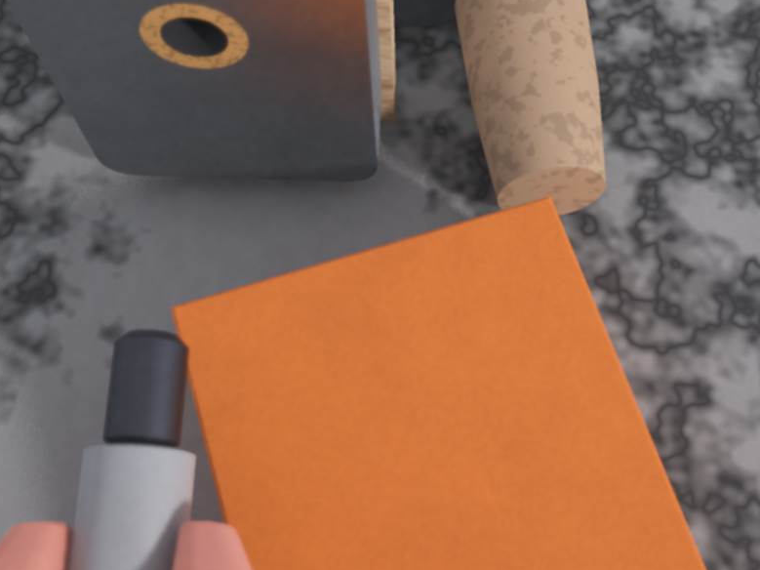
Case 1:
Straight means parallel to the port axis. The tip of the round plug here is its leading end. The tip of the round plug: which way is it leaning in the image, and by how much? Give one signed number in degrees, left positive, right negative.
2°
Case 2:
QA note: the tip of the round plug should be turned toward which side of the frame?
Right
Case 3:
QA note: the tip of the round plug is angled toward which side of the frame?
Left
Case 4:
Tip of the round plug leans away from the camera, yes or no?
No
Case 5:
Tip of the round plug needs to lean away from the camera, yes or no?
Yes
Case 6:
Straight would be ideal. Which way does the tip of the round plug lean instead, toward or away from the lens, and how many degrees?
Toward the lens, 5°
